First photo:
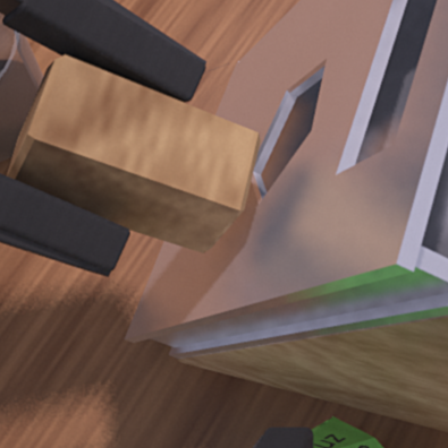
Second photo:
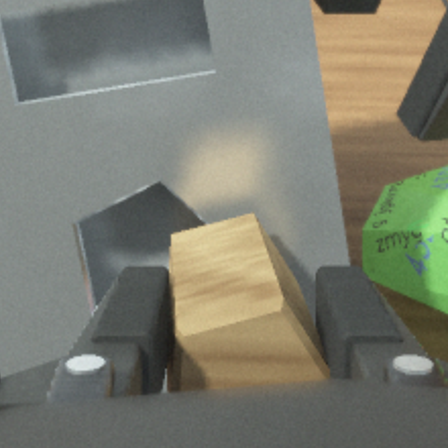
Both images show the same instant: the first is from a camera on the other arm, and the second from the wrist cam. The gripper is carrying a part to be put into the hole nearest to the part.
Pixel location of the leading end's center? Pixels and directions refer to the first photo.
(232, 188)
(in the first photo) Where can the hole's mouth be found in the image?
(285, 130)
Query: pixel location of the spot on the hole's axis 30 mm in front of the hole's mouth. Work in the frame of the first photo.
(151, 62)
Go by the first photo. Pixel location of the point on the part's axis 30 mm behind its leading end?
(84, 135)
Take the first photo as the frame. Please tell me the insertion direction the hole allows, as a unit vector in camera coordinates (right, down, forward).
[0.82, 0.41, 0.41]
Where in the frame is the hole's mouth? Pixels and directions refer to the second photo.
(148, 258)
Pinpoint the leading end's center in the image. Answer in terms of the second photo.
(225, 274)
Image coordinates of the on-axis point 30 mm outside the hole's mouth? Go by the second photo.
(131, 337)
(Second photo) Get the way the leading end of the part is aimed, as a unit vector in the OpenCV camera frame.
[-0.09, -0.13, 0.99]
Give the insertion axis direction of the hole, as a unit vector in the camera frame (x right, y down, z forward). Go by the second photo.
[0.00, -0.17, 0.98]
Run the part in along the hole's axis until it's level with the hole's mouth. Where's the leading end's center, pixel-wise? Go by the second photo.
(225, 262)
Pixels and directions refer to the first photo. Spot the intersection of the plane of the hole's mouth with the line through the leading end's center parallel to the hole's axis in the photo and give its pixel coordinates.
(255, 199)
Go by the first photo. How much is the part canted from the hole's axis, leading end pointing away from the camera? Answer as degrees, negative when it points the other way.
4
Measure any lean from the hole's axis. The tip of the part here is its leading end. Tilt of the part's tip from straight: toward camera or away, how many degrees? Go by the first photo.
Away, 4°
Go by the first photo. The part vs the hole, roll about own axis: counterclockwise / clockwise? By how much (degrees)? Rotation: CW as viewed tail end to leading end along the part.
clockwise, 14°
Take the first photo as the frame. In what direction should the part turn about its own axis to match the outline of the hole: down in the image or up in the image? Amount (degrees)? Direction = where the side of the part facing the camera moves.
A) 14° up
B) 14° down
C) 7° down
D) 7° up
A
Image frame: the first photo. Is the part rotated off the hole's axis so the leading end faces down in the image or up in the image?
up
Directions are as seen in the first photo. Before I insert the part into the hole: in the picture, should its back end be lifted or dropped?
Lifted
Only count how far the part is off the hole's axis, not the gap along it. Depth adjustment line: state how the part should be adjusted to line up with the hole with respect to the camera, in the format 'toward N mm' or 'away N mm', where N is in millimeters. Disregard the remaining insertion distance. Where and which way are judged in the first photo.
away 3 mm
